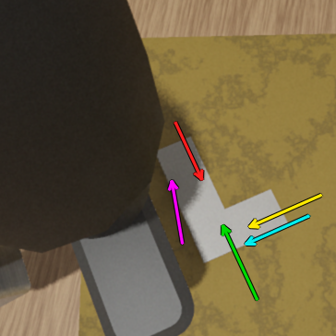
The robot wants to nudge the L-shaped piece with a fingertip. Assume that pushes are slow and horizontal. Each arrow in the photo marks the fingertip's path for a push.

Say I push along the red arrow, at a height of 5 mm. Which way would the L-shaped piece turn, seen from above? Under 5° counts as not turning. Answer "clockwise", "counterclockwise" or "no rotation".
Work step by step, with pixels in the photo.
The push goes from (175, 122) to (201, 178).
In the photo, it goes mostly down.
The center of mass is at (213, 204).
The push's line passes through the center of mass.
Pushing down, through the center of mass, slides it with almost no turn.
Answer: no rotation
